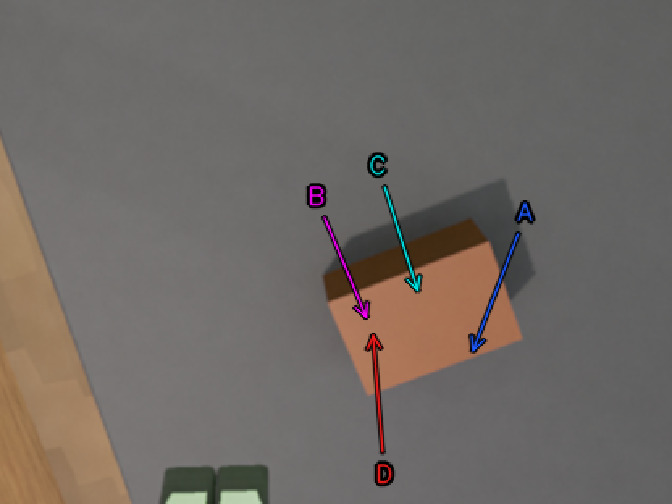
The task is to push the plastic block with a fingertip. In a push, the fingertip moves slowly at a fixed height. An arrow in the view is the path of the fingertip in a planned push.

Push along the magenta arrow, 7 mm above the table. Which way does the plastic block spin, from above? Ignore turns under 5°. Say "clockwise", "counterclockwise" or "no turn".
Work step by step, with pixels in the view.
The push goes from [324, 217] to [366, 317].
In the view, it goes mostly down.
The center of mass is at [419, 306]. Projected to the push's height, it's at [416, 298].
The push's line passes left of the center of mass.
Pushing down, left of the center of mass, turns it counterclockwise.
Answer: counterclockwise
